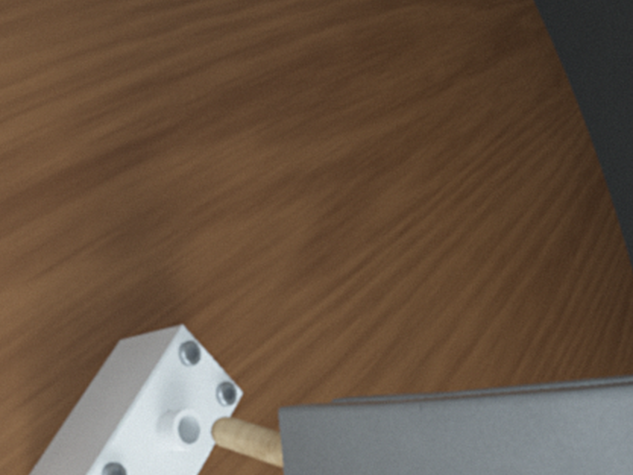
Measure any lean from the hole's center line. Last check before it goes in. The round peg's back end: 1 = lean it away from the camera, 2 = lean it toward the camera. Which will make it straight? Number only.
2

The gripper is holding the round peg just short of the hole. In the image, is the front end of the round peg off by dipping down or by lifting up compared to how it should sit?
up

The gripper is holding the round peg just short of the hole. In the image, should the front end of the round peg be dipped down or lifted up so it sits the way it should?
down
